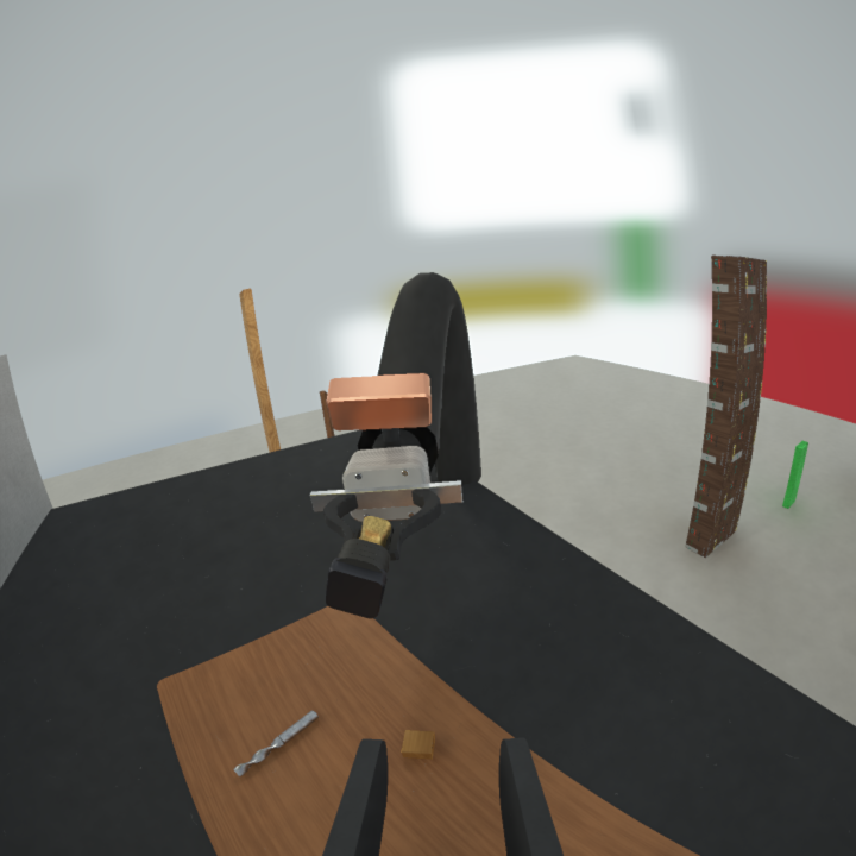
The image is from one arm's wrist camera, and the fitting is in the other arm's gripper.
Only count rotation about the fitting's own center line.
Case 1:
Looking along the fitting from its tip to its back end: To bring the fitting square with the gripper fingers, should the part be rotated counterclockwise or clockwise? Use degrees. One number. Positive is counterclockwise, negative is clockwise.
19
